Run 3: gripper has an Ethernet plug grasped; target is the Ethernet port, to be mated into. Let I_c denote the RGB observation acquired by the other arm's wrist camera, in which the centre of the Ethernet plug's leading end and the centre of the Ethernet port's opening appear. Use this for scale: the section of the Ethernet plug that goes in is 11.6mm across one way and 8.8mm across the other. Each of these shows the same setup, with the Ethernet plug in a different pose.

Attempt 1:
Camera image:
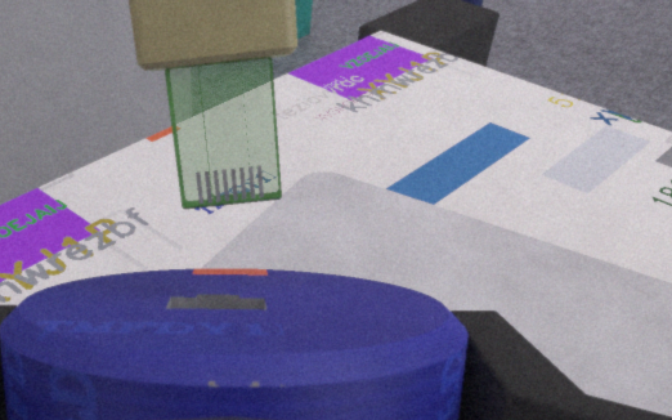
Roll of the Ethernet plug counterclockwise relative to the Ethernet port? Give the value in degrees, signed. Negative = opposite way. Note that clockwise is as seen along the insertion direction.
0
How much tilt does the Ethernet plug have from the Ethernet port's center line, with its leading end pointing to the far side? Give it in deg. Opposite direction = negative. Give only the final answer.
5
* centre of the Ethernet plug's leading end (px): (232, 200)
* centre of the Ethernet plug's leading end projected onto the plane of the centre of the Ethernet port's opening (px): (230, 303)

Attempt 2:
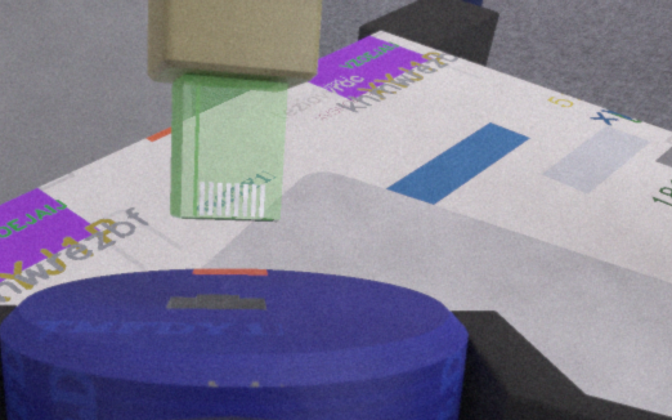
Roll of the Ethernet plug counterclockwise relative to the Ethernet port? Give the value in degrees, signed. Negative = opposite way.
16
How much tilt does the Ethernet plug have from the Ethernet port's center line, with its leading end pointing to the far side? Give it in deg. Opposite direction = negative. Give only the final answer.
-3
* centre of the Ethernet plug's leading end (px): (223, 219)
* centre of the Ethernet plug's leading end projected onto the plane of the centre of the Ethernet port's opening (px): (223, 307)

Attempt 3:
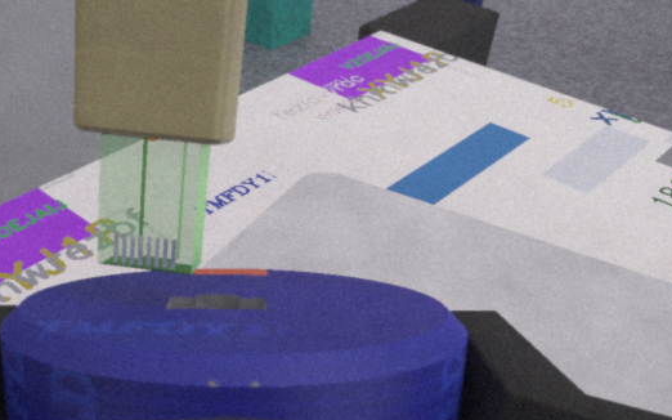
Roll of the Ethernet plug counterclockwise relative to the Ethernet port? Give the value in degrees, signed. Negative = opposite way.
-7
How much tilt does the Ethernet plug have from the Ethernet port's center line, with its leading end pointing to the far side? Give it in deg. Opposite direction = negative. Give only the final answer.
3
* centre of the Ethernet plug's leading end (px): (150, 264)
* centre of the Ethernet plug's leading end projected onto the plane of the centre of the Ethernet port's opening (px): (151, 301)

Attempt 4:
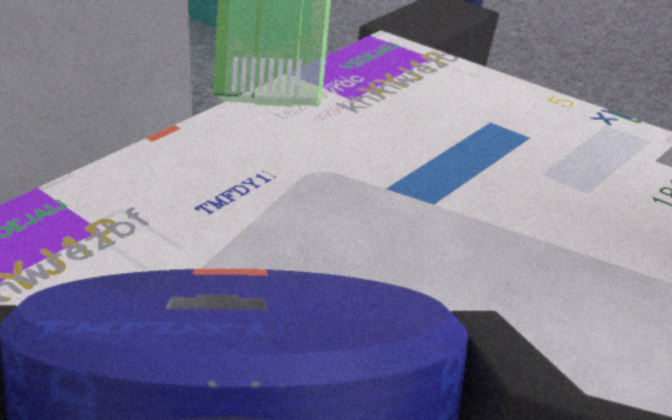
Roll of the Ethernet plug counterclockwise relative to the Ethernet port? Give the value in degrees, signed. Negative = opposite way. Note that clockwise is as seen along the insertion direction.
-10
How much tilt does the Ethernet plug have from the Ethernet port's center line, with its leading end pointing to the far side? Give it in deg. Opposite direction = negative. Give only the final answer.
-1
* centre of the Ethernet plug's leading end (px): (268, 101)
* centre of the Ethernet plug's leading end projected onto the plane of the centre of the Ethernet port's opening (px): (263, 303)

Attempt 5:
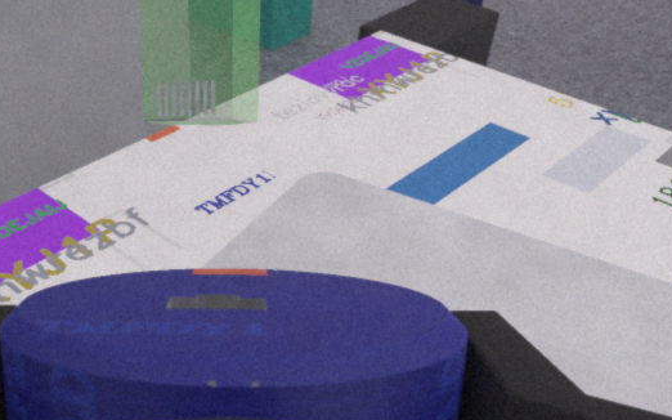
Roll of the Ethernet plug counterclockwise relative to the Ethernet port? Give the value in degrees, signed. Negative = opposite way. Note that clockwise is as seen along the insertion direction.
-27
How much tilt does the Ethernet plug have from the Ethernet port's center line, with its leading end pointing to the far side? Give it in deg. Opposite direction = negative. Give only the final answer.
-1
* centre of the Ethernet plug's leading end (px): (200, 122)
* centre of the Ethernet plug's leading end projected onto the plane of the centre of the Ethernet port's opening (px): (200, 302)

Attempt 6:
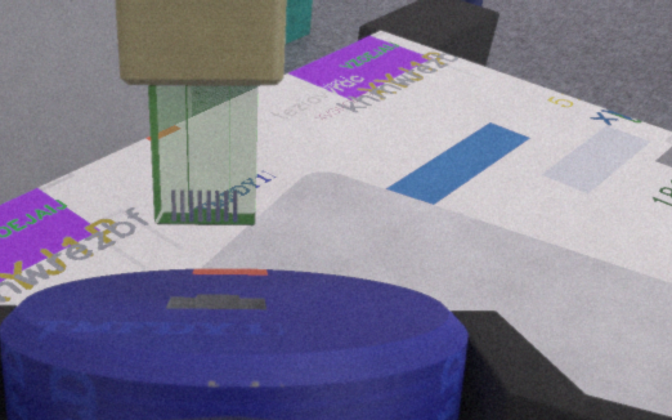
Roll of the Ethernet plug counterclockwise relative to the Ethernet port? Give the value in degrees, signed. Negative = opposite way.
-2
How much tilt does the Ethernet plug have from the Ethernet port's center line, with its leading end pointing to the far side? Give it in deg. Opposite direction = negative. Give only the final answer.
9
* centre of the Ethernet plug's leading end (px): (206, 218)
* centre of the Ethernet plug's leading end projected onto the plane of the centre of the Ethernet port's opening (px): (206, 304)

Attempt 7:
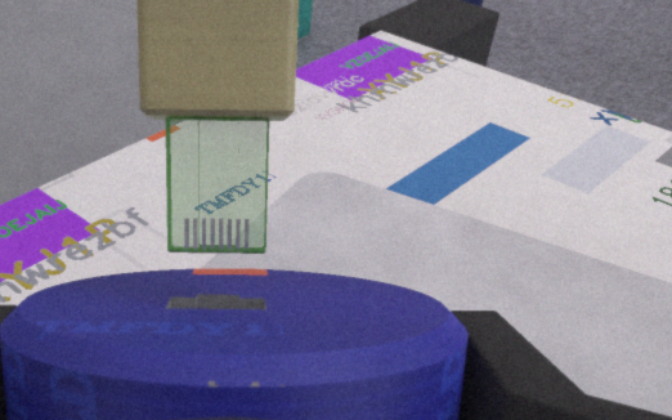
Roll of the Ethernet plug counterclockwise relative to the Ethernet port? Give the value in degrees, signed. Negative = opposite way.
0
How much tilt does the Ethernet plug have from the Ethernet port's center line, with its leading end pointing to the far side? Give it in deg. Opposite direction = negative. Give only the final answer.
0
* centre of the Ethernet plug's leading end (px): (217, 249)
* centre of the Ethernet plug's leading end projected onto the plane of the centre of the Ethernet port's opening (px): (217, 303)

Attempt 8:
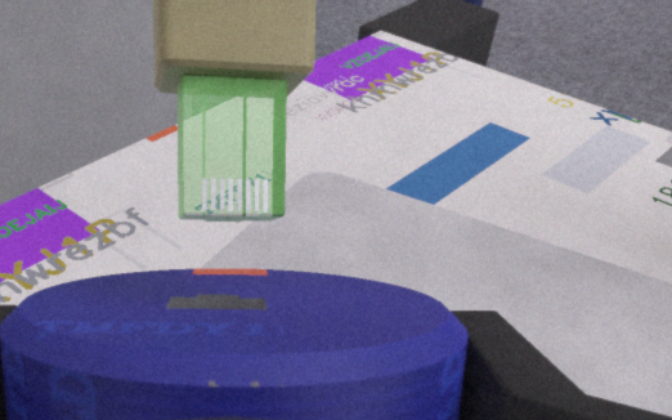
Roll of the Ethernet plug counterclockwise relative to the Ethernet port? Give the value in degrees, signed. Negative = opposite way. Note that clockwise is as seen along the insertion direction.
10
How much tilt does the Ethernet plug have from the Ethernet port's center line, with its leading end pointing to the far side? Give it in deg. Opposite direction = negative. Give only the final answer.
-9
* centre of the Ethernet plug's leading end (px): (230, 218)
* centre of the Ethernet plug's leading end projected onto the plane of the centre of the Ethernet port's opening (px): (229, 306)
